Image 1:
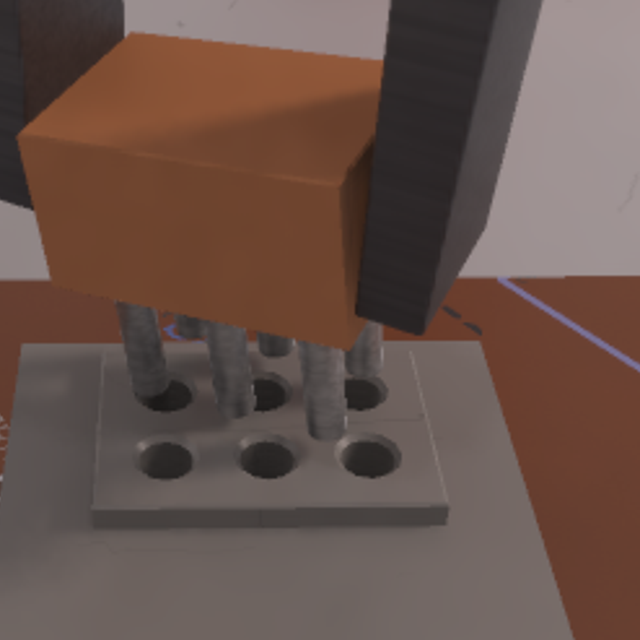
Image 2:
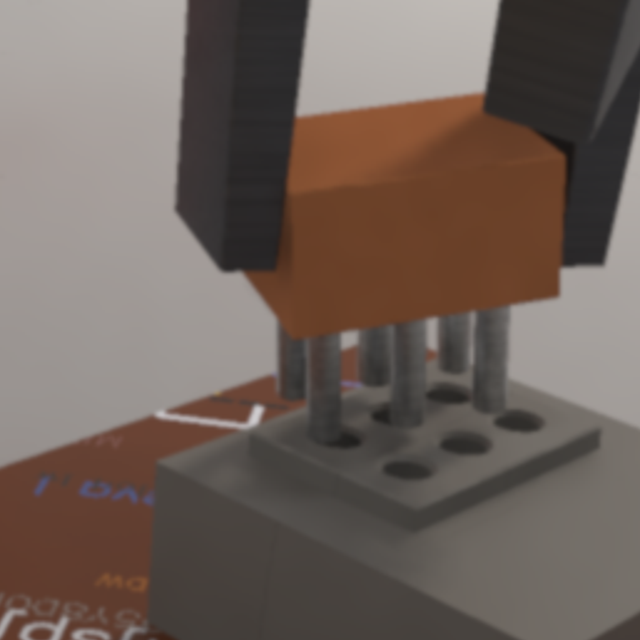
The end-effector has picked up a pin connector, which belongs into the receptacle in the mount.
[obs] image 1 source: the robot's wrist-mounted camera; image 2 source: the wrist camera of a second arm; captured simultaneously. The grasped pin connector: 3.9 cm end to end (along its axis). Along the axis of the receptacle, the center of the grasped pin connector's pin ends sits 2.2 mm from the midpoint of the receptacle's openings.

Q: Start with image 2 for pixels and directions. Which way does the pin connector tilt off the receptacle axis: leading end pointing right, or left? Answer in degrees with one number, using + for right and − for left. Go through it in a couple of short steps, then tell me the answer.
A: Leading end at (390, 399)
30 mm back along its center line: (392, 200)
If it were straight, that would be at (408, 192)
The difference has a component of 14.9 px left
At about 7.56 px/mm, that's 14.9 / 7.56 = 2.0 mm
Its rear end leans asin(2.0 / 30) = 4° that way, so its leading end points right
Final answer: 4
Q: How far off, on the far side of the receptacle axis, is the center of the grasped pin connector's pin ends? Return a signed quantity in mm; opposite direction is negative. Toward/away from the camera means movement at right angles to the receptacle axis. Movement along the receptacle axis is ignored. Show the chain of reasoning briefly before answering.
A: Image 2: leading end at (390, 399), receptacle at (428, 428)
Image 1: leading end at (256, 375), receptacle at (264, 422)
Let g be the gap along the axis, d the offset away from image 2's camera, and s the offset to the right in image 2
s ≈ -5.5 mm
In image 2 it looks 3.3 mm out along the axis: 0.92 g + 0.4 d = 3.3
In image 1 it looks -1.2 mm across the axis (right is positive): 0.74 d + 0.67 s = -1.2
Solving: g = 2.1 mm, d = 3.4 mm
Final answer: 3.4
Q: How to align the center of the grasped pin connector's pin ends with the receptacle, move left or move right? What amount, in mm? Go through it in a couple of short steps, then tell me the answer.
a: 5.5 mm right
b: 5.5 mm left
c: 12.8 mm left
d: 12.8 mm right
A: Leading end at (390, 399), receptacle at (428, 428)
Gap along the axis ≈ 2.2 mm
Pushed straight in, it lands at (389, 414)
Its miss has a component of 40.2 px left
Scale that way ≈ 7.37 px/mm
Offset = 40.2 / 7.37 = 5.5 mm
Final answer: a
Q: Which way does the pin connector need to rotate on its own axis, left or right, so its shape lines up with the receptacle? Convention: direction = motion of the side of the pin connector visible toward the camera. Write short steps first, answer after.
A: Across its leading end, its midline runs from (297, 415) to (482, 383)
Matched to the receptacle, that would run from (325, 436) to (452, 364)
So it's rolled about 28° left
Final answer: right
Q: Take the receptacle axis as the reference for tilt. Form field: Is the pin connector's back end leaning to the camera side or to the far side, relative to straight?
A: The back end leans 7° to the camera side.
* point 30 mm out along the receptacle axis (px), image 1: (274, 211)
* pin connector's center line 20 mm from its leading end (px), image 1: (240, 243)
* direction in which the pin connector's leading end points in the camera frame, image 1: [0.12, 0.78, 0.61]
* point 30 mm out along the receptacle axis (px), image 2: (448, 219)
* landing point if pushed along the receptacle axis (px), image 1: (256, 388)
